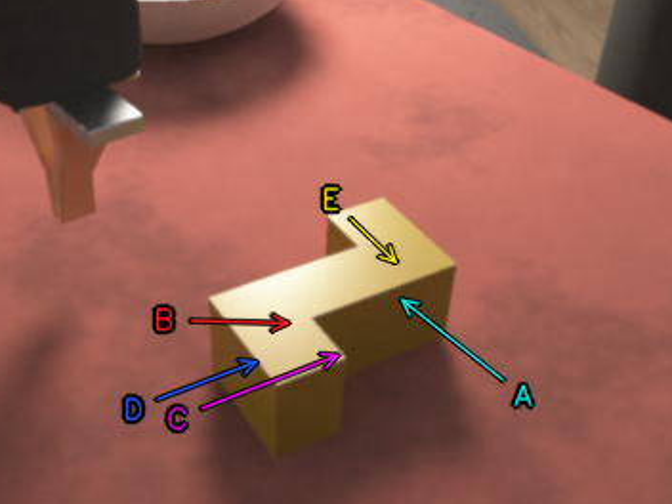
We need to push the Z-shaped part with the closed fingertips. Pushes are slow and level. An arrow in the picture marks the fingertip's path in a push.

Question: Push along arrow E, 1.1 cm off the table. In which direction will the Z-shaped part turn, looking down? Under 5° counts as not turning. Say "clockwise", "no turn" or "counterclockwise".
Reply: clockwise
